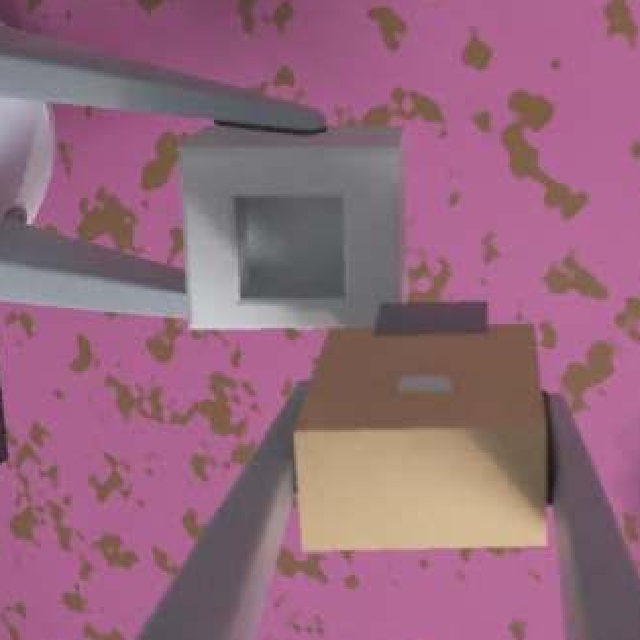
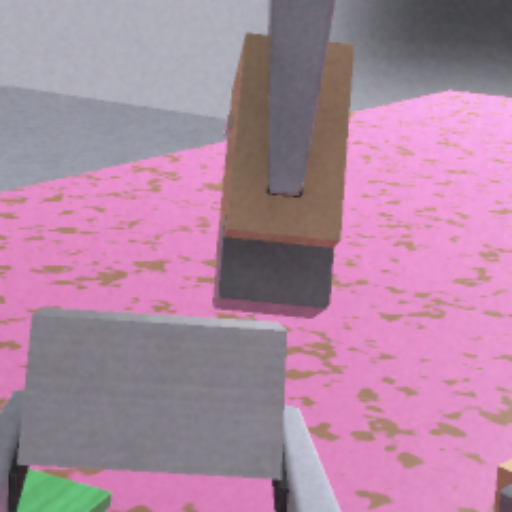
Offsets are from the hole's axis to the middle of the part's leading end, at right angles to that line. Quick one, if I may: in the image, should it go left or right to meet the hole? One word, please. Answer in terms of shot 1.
left

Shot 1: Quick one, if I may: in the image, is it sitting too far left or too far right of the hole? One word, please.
right

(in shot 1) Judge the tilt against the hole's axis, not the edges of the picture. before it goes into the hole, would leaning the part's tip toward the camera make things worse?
yes

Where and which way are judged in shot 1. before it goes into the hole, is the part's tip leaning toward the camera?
yes

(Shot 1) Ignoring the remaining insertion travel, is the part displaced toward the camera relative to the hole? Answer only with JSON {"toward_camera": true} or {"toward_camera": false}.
{"toward_camera": false}

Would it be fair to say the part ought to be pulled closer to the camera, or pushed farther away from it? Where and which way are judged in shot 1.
pulled

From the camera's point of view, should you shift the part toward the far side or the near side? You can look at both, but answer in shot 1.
The near side

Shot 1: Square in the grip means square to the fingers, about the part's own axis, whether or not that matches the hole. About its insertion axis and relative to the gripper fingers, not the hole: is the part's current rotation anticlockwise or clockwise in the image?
anticlockwise

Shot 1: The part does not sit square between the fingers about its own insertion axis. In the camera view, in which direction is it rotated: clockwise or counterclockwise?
Counterclockwise

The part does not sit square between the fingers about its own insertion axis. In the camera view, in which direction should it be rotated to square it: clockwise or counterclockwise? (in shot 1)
Clockwise
